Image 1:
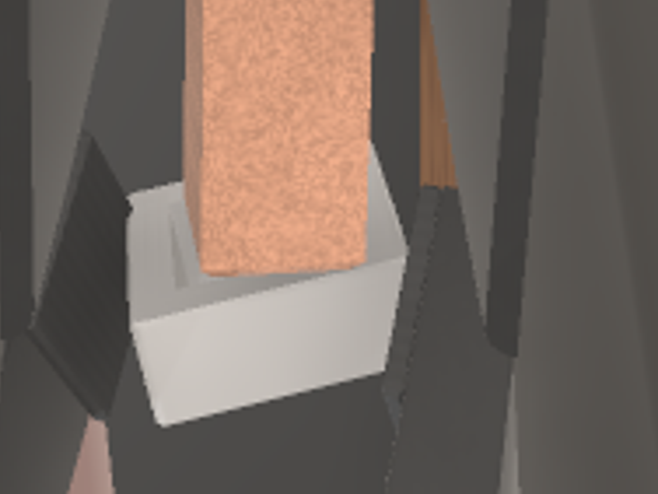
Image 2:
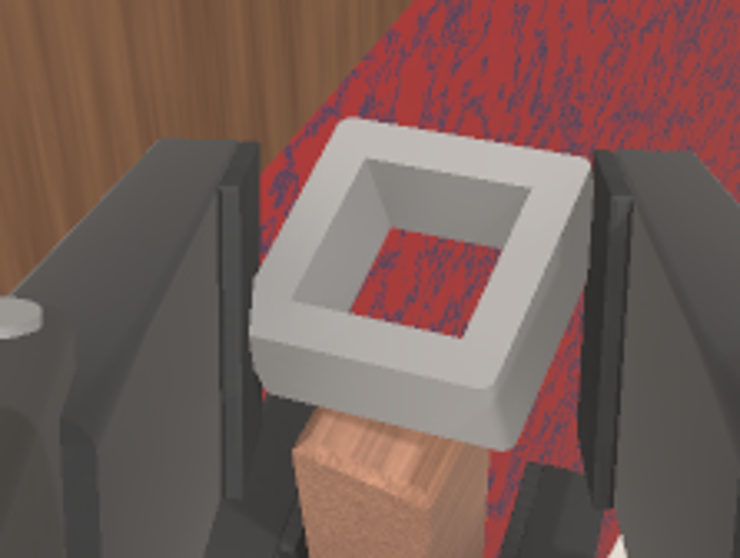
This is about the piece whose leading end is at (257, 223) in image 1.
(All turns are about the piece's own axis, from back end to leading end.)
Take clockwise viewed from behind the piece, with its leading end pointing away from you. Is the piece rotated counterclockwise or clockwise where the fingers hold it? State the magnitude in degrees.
22° clockwise
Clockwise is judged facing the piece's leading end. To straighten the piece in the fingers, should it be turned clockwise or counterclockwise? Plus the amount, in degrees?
22° clockwise
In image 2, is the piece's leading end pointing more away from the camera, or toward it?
away
